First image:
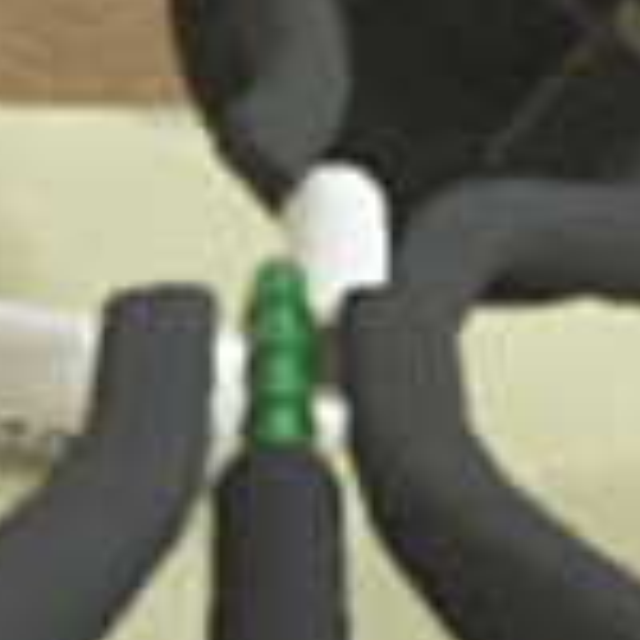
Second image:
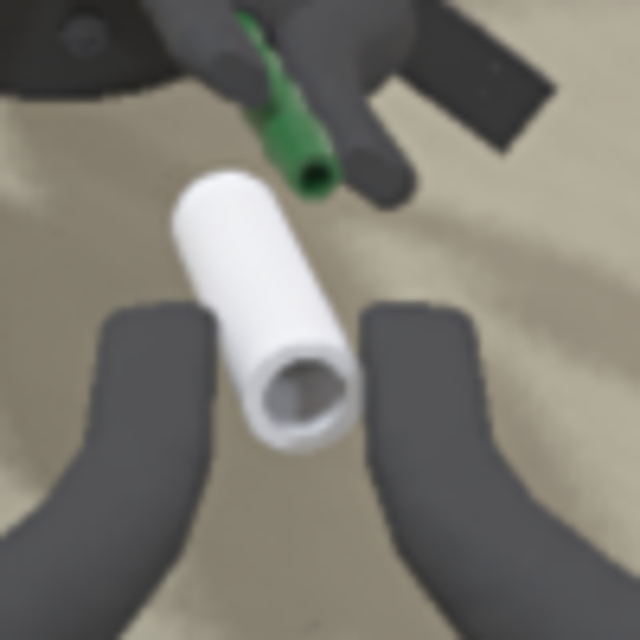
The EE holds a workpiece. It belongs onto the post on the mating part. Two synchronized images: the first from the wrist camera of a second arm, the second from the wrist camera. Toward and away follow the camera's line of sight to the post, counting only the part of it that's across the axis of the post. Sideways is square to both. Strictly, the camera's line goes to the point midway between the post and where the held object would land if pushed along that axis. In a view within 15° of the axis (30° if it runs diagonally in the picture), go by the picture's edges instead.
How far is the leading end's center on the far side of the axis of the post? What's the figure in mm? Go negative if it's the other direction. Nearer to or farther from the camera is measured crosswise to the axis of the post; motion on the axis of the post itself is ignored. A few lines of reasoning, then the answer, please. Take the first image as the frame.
The first image: leading end at [334, 357], post at [278, 282]
The second image: leading end at [225, 221], post at [315, 177]
Let g be the gap along the axis, d the offset away from the first image's camera, and s the offset to the right in the first image
s ≈ 3.4 mm
In the first image it looks -4.7 mm out along the axis: 0.4 g - 0.92 d + 0.02 s = -4.7
In the second image it looks -0.7 mm out along the axis: 0.43 g + 0.3 d - 0.85 s = -0.7
Solving: g = 1.1 mm, d = 5.7 mm
Answer: 5.7
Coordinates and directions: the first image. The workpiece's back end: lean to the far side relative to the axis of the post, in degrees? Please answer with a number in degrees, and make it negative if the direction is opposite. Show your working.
Leading end at [334, 357]
20 mm back along its center line: [332, 242]
If it were straight, that would be at [329, 236]
The difference has a component of 6.2 px to the far side
At about 13.19 px/mm, that's 6.2 / 13.19 = 0.5 mm
Its back end leans asin(0.5 / 20) = 1° that way, so its leading end points to the near side
Answer: 1
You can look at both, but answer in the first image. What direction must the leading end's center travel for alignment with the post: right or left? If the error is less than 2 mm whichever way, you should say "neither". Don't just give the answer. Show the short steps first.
Leading end at [334, 357], post at [278, 282]
Gap along the axis ≈ 1.2 mm
Pushed straight on, it lands at [334, 365]
Its miss has a component of 54.5 px right
Scale that way ≈ 15.96 px/mm
Offset = 54.5 / 15.96 = 3.4 mm
Answer: left
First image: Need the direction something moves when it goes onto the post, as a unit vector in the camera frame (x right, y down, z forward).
[0.00, 0.41, -0.91]
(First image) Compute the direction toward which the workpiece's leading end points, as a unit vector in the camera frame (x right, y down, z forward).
[-0.01, 0.39, -0.92]
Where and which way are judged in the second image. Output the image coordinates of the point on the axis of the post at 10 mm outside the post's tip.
[352, 236]
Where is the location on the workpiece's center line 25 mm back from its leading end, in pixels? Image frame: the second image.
[302, 391]
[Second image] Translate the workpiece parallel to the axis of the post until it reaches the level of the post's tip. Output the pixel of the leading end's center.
[221, 214]
